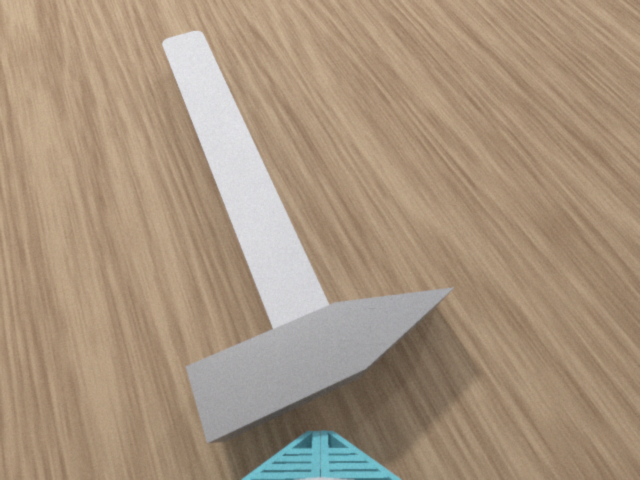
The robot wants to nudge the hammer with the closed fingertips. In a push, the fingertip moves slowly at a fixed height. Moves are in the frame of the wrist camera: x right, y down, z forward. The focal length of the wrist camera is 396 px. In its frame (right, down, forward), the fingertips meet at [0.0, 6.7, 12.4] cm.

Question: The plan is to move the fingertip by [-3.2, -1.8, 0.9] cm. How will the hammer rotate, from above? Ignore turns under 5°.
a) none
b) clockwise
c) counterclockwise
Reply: b
